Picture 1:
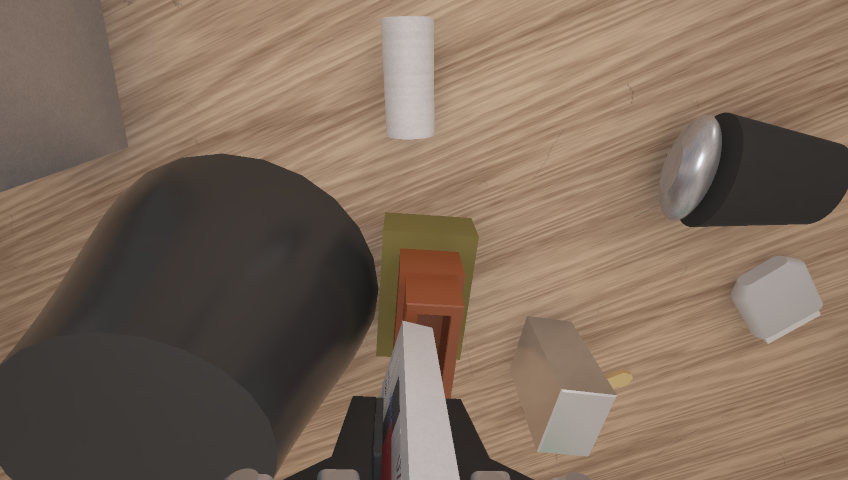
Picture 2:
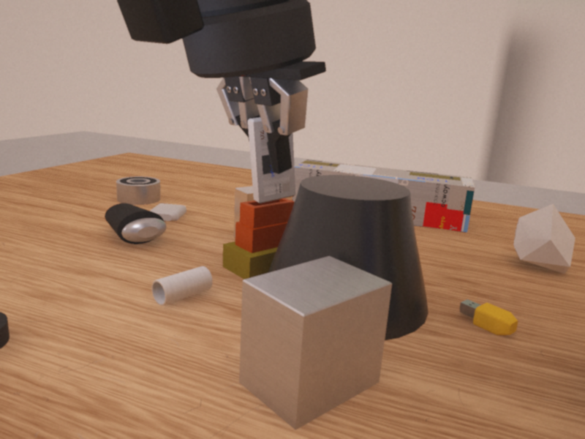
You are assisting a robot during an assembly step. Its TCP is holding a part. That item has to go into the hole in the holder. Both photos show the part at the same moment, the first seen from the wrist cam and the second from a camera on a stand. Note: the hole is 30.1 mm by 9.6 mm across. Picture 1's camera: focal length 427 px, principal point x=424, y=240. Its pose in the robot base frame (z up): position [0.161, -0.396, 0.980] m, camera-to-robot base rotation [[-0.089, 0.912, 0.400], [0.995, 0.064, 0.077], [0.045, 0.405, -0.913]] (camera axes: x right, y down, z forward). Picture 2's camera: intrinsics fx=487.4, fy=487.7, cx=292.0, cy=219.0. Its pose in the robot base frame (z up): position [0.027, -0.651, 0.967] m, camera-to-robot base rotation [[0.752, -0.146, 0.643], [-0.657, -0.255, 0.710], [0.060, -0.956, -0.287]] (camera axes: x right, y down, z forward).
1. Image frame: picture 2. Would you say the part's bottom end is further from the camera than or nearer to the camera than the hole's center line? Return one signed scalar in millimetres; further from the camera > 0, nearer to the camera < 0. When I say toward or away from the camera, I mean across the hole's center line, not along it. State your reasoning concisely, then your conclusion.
Picture 2: tip at x=274, y=198, hole at x=267, y=201
Picture 1: tip at x=403, y=365, hole at x=429, y=357
Let g be the gap along the axis, d the offset away from picture 2's camera, and s the offset to the right in picture 2
s ≈ 5.1 mm
In picture 2 it looks 2.6 mm out along the axis: 0.97 g + 0.26 d = 2.6
In picture 1 it looks -7.9 mm across the axis (right is positive): 0.66 d - 0.75 s = -7.9
Solving: g = 4.3 mm, d = -6.2 mm
=> -6.2
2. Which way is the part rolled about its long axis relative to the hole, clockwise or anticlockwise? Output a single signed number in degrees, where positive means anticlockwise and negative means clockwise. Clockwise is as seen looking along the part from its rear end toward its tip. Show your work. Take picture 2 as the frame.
Across its tip, its midline runs from x=257, y=202 to x=291, y=195
Matched to the hole, that would run from x=260, y=203 to x=289, y=194
So it's rolled about 12° clockwise
=> -12
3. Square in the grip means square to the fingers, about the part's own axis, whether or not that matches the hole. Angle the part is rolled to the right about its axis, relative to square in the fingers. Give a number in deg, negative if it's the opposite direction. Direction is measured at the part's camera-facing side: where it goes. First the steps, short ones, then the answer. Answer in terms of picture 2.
Across its tip, its midline runs from x=257, y=202 to x=291, y=195
Square in the fingers, that would run from x=260, y=203 to x=289, y=194
So it's rolled about 12° to the left
=> -12
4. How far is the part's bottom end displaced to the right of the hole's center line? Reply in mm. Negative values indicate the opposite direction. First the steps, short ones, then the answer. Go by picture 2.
Tip at x=274, y=198, hole at x=267, y=201
Gap along the axis ≈ 4.3 mm
Pushed straight in, it lands at x=274, y=204
Its miss has a component of 7.0 px to the right
Scale that way ≈ 1.38 px/mm
Offset = 7.0 / 1.38 = 5.1 mm
=> 5.1
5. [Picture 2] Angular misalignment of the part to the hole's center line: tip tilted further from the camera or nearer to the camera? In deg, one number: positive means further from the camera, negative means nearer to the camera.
4
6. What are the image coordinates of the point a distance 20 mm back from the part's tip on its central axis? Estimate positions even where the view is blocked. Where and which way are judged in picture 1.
x=404, y=411
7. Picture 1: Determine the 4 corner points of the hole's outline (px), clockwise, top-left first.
x=417, y=315, x=450, y=316, x=439, y=395, x=409, y=394
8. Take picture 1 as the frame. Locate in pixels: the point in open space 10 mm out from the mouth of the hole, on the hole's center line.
x=431, y=380
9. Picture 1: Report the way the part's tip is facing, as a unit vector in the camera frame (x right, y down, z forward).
[-0.07, -0.29, 0.96]
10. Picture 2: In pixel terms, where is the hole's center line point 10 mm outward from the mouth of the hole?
x=268, y=188
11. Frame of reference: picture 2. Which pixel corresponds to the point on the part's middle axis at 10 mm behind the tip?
x=274, y=185
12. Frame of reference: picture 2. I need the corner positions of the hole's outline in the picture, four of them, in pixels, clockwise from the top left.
x=247, y=202, x=279, y=197, x=287, y=200, x=255, y=206
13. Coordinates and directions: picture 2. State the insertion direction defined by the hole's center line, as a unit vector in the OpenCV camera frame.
[-0.06, 0.96, 0.29]
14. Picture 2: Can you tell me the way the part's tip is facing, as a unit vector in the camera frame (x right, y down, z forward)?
[0.04, 0.93, 0.36]
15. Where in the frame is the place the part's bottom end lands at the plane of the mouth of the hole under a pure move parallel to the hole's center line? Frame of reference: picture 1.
x=403, y=356
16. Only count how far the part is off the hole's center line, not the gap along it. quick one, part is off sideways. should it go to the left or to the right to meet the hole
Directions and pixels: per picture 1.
to the right
